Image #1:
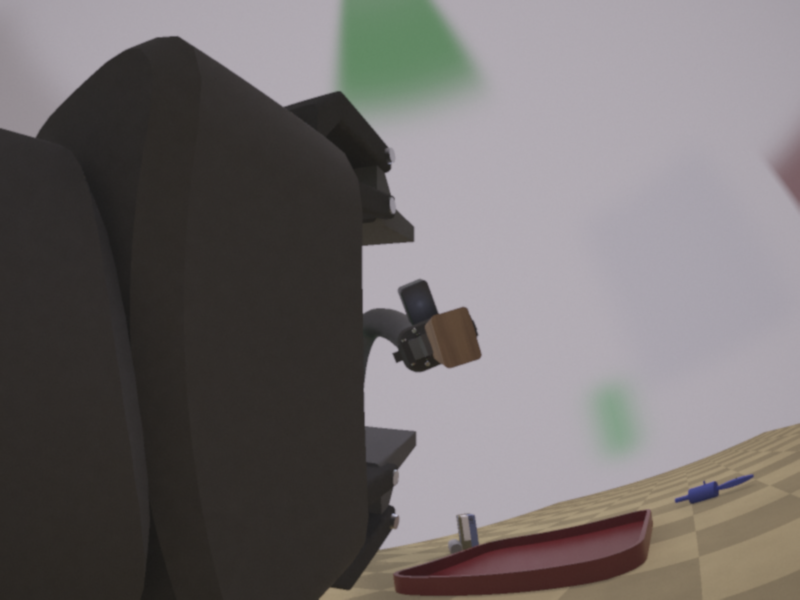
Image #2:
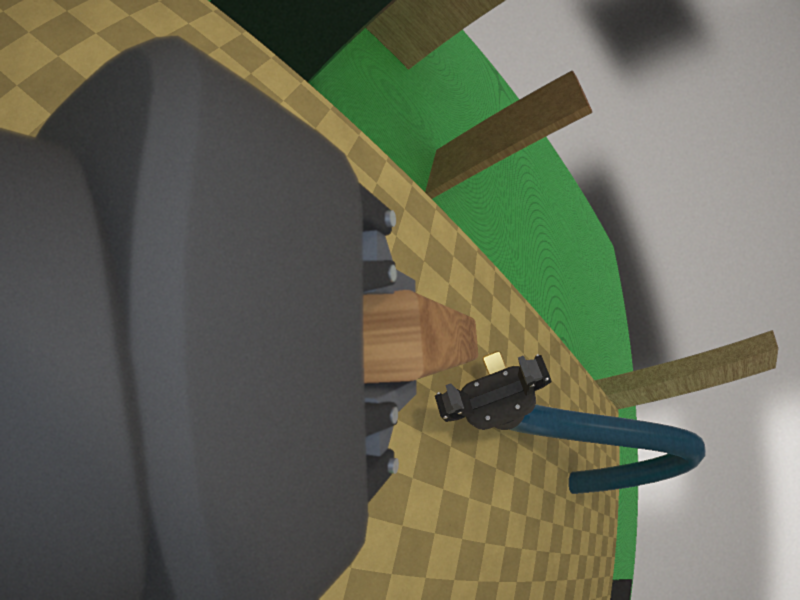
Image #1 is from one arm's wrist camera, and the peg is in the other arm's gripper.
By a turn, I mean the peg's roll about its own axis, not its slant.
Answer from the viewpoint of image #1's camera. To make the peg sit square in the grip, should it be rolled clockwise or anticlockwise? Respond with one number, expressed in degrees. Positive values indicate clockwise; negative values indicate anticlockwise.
-5.3

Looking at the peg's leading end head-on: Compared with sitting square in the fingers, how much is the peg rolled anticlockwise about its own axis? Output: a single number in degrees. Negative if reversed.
-5.3

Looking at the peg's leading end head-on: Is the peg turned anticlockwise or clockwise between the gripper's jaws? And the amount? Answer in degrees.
Clockwise, 5.3°
